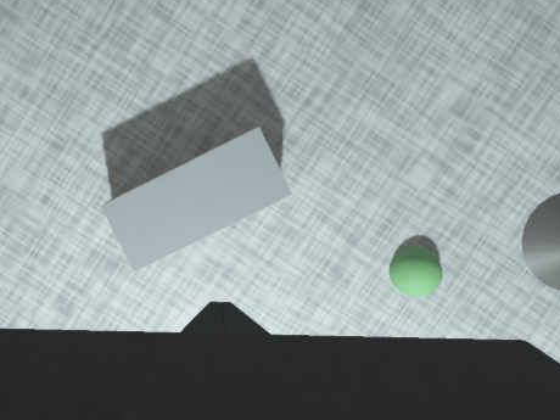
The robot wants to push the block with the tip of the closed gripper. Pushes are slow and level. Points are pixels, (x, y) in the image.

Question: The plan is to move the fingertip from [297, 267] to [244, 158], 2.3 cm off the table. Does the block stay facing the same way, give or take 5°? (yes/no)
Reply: no
